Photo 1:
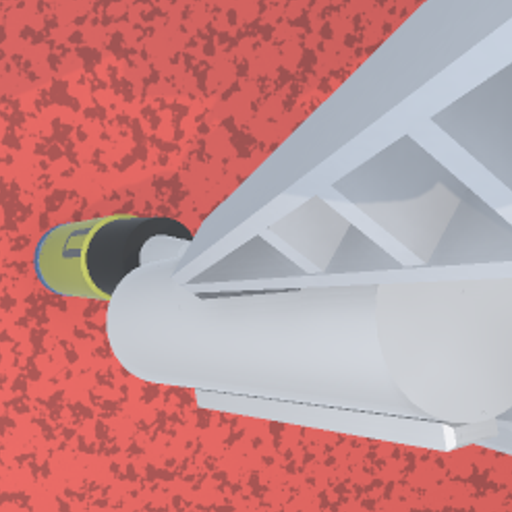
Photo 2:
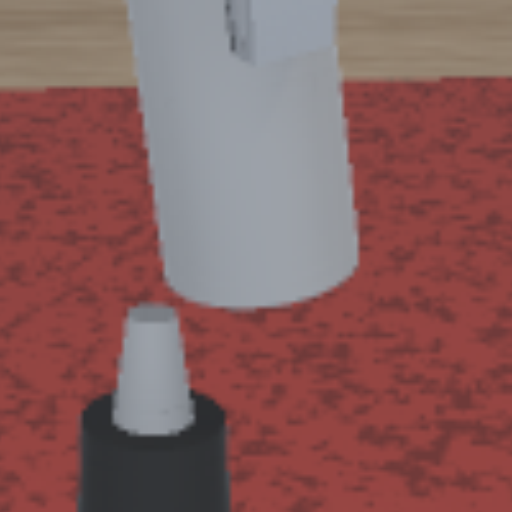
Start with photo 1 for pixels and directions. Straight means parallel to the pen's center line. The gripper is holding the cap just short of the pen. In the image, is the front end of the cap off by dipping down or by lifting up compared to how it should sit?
down
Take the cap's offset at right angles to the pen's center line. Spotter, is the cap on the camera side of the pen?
Yes
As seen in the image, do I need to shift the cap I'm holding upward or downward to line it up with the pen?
upward
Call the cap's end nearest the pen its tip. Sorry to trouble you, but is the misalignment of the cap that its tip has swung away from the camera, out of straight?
No
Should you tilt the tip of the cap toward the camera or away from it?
away
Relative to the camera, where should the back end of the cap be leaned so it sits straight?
Toward the camera
